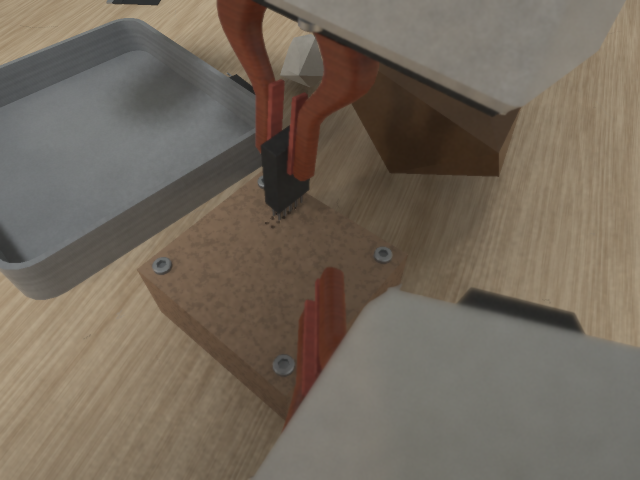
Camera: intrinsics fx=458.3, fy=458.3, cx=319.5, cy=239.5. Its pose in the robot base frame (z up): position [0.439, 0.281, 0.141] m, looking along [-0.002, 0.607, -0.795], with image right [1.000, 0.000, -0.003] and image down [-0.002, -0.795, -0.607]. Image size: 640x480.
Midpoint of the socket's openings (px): (280,215)
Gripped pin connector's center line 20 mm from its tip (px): (287,167)
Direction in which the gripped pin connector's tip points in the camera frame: [-0.05, 0.54, 0.84]
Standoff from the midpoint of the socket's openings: 0.4 mm
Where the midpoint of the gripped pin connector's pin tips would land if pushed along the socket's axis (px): (287,208)
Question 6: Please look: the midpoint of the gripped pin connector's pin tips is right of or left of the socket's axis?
Right
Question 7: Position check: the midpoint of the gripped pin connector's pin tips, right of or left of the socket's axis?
Right
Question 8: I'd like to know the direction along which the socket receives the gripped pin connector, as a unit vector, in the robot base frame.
[0.00, 0.00, -1.00]
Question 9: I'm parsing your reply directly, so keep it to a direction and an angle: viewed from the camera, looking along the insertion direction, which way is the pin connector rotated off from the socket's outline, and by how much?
clockwise 4°
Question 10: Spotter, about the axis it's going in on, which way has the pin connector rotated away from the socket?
Clockwise
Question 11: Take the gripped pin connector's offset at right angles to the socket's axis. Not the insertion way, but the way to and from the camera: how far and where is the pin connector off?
2.5 mm too far from the camera
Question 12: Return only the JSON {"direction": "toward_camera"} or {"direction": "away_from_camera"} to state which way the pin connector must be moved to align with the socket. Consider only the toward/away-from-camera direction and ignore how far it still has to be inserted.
{"direction": "toward_camera"}
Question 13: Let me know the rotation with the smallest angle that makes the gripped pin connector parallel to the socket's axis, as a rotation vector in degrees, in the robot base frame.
[-4, -3, 0]
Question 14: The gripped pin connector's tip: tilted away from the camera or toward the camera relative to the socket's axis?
Away
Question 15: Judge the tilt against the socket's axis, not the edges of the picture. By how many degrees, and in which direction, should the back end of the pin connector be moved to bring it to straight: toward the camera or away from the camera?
5°, away from the camera
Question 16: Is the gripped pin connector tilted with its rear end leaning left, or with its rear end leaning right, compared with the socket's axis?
Right
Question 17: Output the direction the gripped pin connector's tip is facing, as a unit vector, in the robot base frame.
[-0.05, 0.08, -1.00]
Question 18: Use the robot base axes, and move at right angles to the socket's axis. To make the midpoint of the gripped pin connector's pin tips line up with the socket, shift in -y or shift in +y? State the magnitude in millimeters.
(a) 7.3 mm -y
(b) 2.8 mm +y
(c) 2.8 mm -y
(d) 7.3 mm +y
c
